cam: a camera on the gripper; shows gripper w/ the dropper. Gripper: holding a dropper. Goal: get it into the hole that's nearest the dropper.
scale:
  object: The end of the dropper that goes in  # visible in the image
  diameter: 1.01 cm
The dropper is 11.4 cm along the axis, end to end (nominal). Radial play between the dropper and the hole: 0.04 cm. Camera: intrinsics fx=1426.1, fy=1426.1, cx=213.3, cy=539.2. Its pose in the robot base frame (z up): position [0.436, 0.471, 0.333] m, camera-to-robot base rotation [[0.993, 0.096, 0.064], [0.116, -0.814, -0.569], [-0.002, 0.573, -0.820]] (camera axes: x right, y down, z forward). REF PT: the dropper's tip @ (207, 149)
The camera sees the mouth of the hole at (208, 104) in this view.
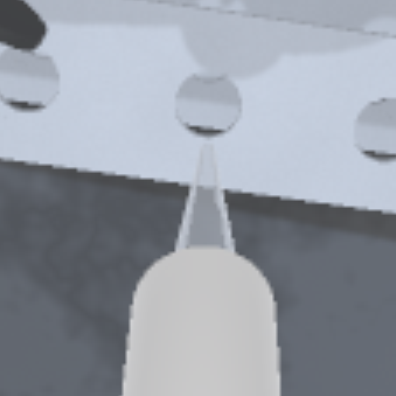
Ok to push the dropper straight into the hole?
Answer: Yes. It's lined up and straight, so push it straight in.
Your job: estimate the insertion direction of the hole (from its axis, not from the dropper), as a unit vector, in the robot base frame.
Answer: [0.00, 0.00, -1.00]
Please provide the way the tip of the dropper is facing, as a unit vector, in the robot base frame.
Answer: [0.00, 0.01, -1.00]
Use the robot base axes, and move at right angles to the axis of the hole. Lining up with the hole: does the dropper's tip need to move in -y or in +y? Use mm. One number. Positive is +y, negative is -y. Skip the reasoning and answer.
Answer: -0.1
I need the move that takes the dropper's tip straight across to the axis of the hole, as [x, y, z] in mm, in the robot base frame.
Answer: [0.0, -0.1, 0.0]
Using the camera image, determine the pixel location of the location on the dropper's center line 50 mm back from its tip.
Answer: (204, 294)
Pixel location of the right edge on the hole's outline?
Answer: (241, 105)
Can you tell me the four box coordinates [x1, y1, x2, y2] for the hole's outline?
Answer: [174, 71, 241, 137]
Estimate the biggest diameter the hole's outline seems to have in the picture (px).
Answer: 67 px
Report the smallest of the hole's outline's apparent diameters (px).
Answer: 66 px
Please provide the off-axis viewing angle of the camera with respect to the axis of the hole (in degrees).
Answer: 18°
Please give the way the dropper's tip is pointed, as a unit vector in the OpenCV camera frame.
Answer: [0.00, -0.58, 0.81]
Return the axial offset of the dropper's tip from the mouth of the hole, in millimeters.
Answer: 21.0 mm
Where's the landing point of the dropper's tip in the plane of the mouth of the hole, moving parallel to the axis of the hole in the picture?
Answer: (208, 104)
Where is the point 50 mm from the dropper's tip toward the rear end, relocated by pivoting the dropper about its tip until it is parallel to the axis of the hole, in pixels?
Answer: (205, 291)
